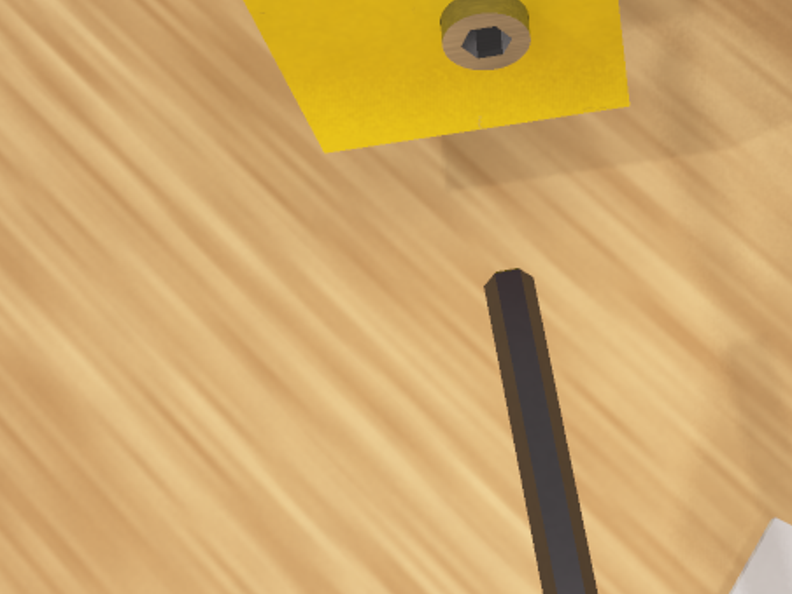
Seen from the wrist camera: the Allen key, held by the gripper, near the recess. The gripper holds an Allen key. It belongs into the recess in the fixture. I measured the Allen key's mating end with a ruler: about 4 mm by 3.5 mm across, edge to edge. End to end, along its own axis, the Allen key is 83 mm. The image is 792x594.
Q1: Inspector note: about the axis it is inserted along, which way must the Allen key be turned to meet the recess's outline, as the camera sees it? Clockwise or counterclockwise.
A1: counterclockwise
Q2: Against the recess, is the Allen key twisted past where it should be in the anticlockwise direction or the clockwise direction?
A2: clockwise
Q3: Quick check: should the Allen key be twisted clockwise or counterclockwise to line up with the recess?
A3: counterclockwise
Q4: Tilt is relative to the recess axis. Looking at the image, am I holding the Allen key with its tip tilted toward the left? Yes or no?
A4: Yes
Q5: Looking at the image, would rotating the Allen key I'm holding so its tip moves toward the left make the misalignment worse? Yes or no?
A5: Yes
